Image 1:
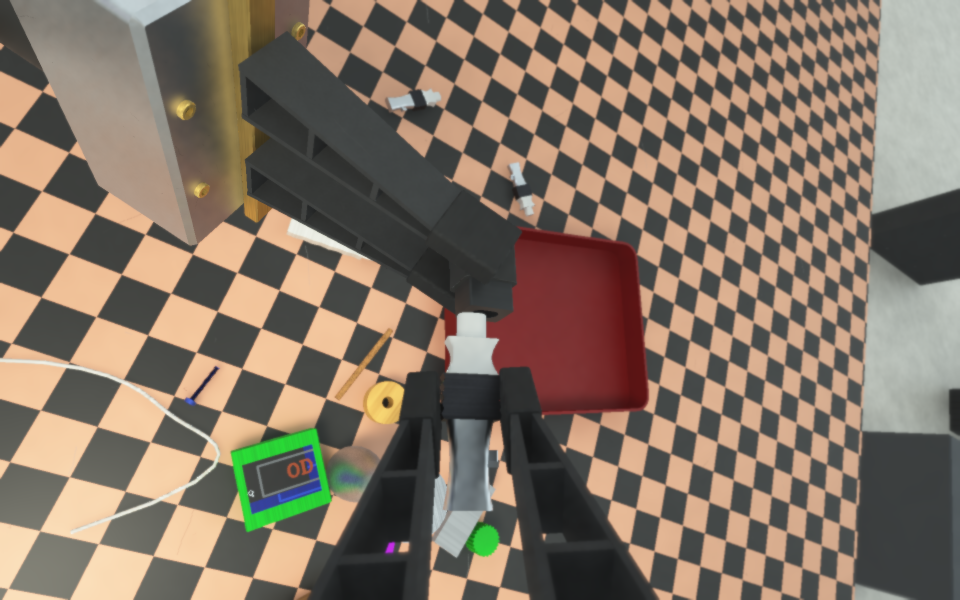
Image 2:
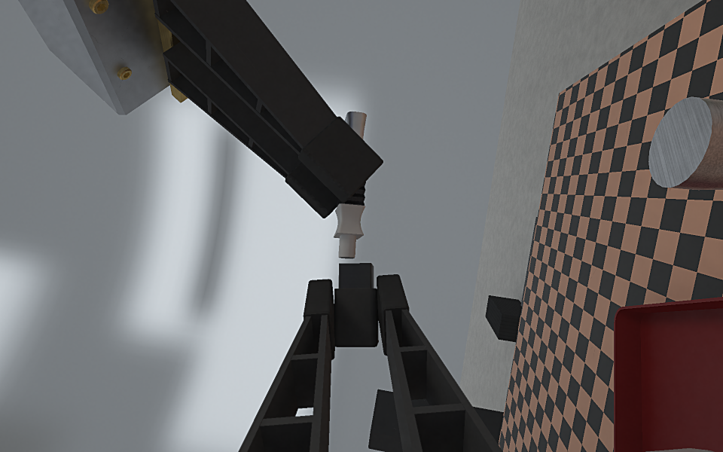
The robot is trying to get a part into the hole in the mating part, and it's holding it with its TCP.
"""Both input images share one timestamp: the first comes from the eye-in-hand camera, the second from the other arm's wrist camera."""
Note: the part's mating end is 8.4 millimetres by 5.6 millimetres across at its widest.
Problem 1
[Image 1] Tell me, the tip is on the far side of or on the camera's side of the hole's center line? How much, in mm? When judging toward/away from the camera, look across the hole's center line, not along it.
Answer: camera's side, 5.3 mm

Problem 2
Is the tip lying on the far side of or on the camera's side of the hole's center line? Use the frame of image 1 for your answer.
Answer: camera's side

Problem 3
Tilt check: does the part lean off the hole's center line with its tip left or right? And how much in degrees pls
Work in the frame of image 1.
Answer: right, 3°

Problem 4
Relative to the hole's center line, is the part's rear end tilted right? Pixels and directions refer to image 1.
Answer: no

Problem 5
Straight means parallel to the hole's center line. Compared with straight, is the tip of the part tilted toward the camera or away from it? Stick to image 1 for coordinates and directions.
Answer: The tip is tilted 3° toward the camera.

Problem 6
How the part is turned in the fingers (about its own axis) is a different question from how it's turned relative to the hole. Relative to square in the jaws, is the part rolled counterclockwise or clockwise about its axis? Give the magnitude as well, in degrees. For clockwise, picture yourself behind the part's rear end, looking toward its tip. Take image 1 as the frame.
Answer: clockwise, 10°

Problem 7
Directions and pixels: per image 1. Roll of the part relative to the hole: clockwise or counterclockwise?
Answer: counterclockwise
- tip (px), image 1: x=471, y=315
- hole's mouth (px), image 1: x=484, y=314
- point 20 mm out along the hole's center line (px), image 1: x=486, y=379
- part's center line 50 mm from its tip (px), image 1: x=468, y=500
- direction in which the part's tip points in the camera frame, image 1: [0.01, -0.95, 0.31]
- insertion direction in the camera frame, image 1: [-0.03, -0.93, 0.36]
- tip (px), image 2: x=346, y=257
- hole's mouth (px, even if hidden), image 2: x=356, y=265
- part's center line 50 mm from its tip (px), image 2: x=354, y=125
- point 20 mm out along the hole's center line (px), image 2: x=356, y=212
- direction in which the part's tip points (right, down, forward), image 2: [-0.05, 0.98, -0.16]
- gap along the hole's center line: 2.1 mm
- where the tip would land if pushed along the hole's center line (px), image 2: x=346, y=263
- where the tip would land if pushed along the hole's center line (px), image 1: x=471, y=308

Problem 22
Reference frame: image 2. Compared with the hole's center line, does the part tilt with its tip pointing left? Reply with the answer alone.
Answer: yes

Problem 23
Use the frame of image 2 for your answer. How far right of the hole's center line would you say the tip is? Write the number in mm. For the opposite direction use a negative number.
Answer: -3.7

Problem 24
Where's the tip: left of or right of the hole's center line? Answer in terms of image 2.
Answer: left
